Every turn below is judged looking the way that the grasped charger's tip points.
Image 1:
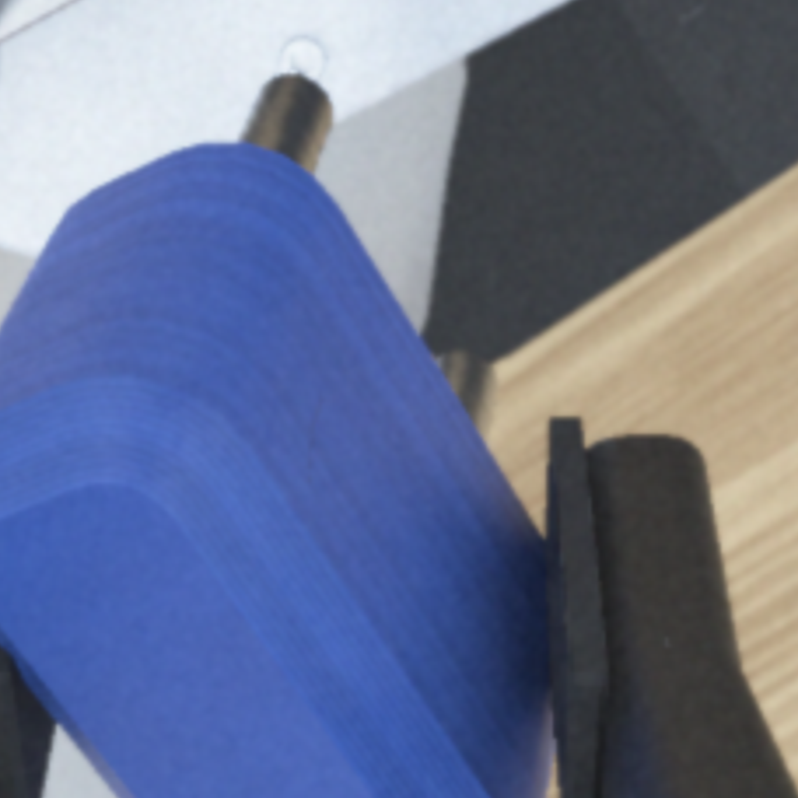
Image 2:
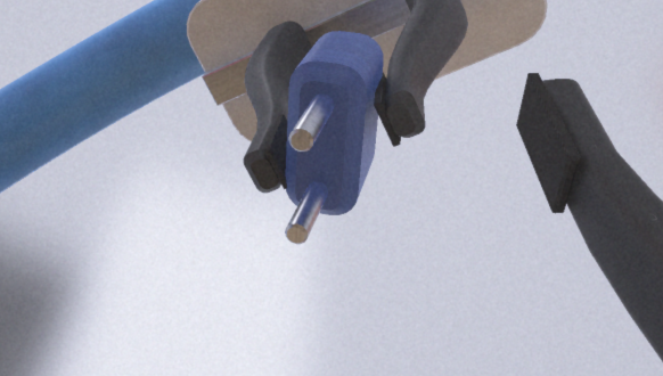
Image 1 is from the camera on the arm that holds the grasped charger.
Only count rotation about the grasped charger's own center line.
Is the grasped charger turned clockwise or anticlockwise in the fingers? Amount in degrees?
anticlockwise, 29°
